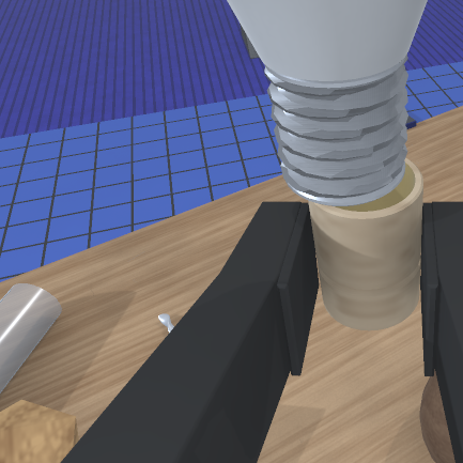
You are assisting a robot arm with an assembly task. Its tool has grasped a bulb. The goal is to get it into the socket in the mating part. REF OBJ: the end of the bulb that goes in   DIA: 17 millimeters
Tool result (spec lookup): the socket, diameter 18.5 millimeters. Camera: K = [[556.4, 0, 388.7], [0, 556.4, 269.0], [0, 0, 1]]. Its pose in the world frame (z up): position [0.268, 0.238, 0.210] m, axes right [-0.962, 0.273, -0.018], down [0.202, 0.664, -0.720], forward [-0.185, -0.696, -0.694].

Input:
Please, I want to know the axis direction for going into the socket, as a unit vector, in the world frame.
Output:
[0.00, -0.02, -1.00]
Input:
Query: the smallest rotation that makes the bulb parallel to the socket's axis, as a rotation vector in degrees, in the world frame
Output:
[0, 0, 0]
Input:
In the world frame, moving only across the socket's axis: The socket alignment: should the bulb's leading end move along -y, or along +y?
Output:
-y
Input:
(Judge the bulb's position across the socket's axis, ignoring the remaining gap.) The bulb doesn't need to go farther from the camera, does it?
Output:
Yes, it does.
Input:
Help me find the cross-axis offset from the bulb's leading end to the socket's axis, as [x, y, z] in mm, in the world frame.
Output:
[-7.0, -19.8, 0.4]
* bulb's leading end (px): (345, 170)
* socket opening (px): (364, 179)
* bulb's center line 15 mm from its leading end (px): (336, 63)
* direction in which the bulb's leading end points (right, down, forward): [0.01, 0.71, 0.71]
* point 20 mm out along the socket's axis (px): (359, 75)
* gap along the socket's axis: 16.6 mm
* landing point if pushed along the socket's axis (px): (352, 259)
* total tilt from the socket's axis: 0.0 degrees
